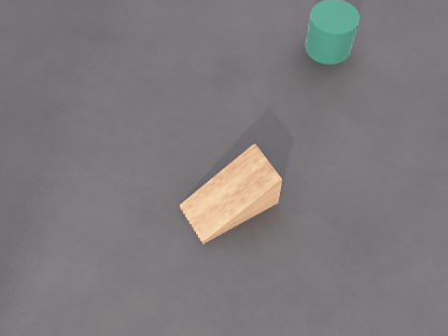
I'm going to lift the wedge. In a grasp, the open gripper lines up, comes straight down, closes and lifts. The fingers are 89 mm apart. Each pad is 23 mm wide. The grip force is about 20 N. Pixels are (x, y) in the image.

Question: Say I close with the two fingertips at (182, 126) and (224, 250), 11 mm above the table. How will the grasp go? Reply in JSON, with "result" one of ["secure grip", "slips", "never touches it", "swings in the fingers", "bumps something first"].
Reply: {"result": "secure grip"}
